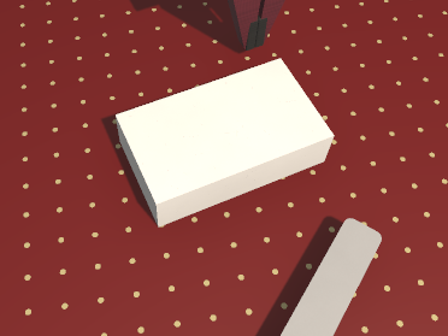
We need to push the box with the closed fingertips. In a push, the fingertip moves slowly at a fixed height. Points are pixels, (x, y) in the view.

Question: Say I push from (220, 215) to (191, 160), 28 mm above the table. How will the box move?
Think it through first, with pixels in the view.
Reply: In the view, it goes mostly up.
The center of mass is at (222, 138). Projected to the push's height, it's at (223, 129).
The push's line passes left of the center of mass.
Pushing up, left of the center of mass, turns it clockwise.
Answer: It slides, and turns clockwise by about 15° (seen from above).
